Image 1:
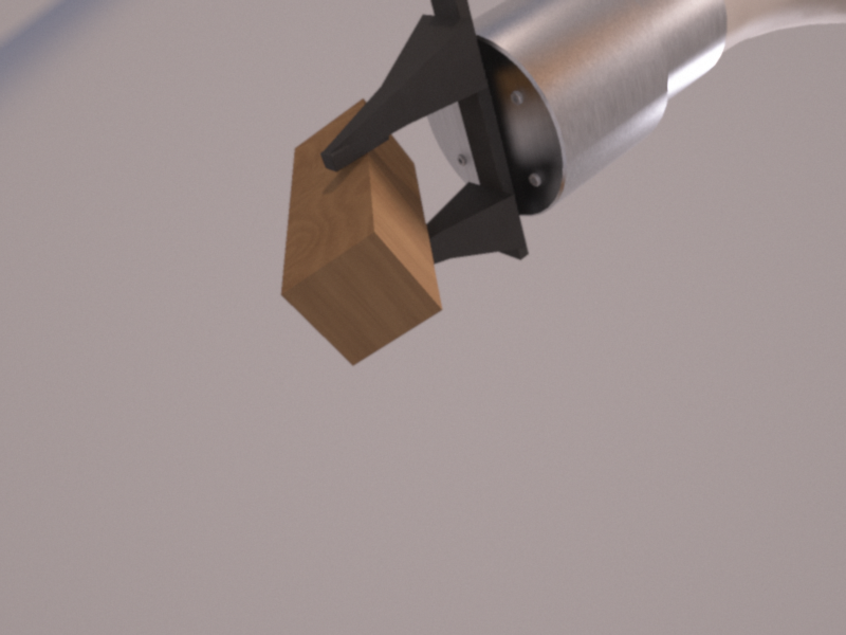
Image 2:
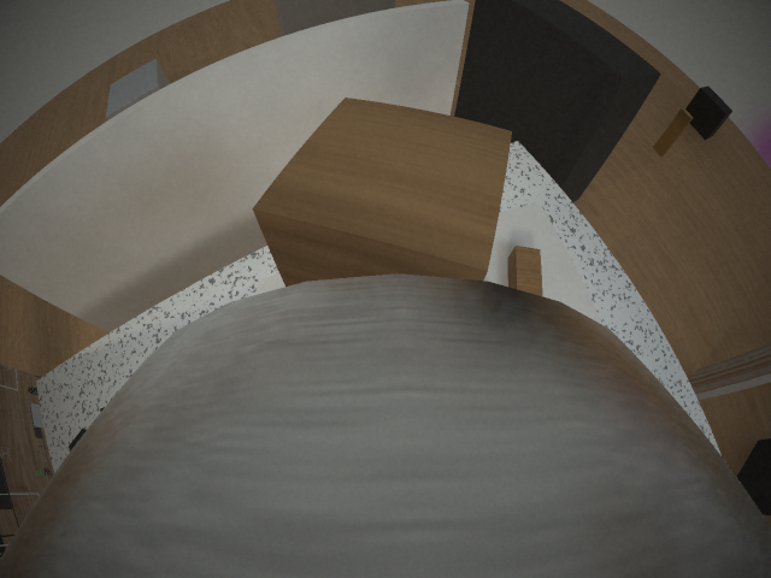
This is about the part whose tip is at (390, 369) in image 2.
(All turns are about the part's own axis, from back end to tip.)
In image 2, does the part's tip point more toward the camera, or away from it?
Away

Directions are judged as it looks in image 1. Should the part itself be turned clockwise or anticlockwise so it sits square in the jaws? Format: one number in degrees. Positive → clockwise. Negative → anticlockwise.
19
